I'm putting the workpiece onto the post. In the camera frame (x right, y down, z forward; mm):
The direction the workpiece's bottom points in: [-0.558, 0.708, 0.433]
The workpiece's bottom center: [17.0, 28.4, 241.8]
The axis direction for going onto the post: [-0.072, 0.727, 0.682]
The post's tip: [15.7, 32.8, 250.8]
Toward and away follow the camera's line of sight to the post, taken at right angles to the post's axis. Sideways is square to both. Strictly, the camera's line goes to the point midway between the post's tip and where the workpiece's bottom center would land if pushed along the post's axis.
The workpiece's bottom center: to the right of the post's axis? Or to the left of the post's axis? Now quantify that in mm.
1.3 mm right
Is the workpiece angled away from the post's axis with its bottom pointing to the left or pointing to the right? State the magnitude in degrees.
27° left
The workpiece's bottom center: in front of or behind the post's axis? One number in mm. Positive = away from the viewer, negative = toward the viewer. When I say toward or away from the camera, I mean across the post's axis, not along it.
-3.3
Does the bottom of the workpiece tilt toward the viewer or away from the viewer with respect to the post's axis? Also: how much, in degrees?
17° toward
